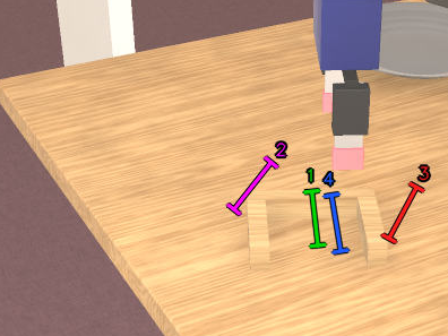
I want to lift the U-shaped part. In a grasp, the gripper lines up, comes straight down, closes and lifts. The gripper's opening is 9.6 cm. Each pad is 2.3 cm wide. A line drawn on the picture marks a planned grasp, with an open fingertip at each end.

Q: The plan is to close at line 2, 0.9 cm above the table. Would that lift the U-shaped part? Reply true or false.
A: false
